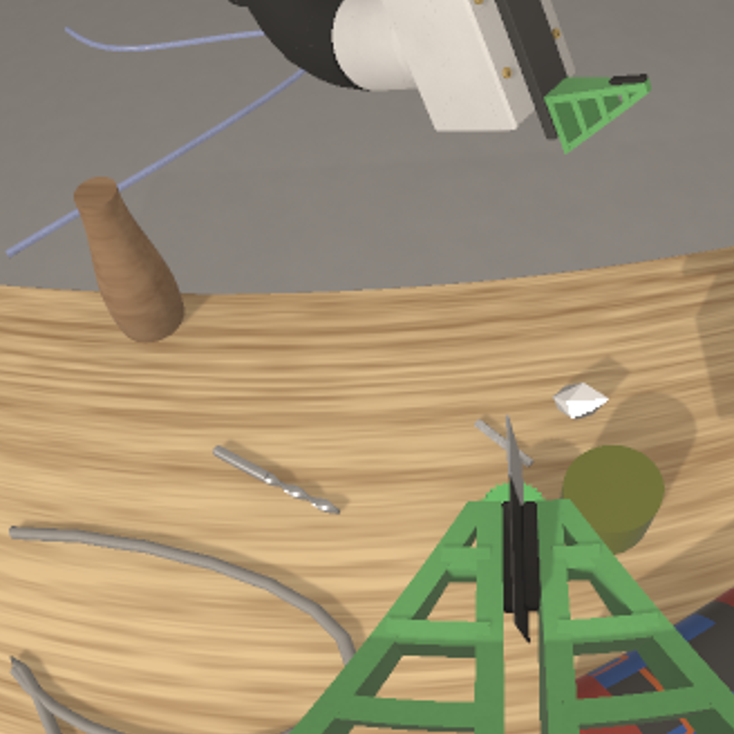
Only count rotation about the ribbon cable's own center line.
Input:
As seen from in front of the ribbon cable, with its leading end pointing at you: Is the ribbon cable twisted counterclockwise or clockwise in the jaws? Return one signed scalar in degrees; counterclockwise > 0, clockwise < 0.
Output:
-9

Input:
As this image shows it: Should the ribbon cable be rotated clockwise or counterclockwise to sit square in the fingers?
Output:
Clockwise

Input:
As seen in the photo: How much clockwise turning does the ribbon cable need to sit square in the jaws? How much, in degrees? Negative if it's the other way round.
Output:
9

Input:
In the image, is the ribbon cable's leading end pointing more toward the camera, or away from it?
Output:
Away
